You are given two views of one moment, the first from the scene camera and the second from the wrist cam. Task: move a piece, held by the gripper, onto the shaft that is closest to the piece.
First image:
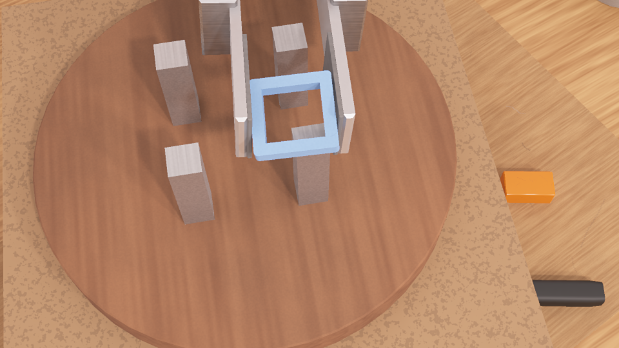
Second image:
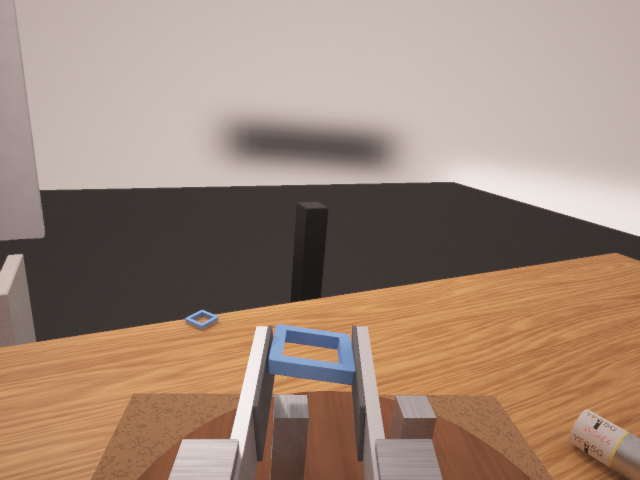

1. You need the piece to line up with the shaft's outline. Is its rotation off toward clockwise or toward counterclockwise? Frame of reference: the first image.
It's off toward clockwise.
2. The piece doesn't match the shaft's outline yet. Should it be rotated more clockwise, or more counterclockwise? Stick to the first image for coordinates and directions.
It should be rotated more counterclockwise.
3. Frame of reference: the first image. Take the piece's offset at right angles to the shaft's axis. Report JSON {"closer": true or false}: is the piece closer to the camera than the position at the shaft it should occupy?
{"closer": true}
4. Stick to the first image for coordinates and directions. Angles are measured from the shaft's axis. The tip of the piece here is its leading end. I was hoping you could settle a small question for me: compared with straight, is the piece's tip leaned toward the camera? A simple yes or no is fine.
No
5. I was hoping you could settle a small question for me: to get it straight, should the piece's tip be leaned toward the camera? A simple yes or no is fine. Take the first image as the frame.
Yes
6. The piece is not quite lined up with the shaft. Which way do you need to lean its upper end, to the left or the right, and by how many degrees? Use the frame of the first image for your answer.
To the right, 4°
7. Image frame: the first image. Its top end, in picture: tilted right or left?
left
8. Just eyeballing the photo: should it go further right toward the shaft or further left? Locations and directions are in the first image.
It should go further right.
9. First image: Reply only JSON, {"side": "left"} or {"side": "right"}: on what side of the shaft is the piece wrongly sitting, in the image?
{"side": "left"}
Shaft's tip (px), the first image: (310, 139)
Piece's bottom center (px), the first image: (294, 118)
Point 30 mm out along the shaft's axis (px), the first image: (310, 95)
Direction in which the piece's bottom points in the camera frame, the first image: [0.08, 0.34, 0.94]
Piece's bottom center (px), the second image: (310, 358)
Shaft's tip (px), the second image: (291, 405)
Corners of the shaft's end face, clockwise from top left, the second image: (274, 394), (306, 394), (308, 417), (273, 417)
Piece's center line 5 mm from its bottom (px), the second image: (312, 345)
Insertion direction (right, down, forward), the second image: [-0.08, 0.95, 0.31]
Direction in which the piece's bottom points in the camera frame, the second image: [-0.16, 0.97, 0.20]
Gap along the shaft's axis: 19.3 mm
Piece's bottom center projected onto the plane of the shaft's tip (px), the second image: (307, 403)
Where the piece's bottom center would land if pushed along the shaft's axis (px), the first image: (295, 145)
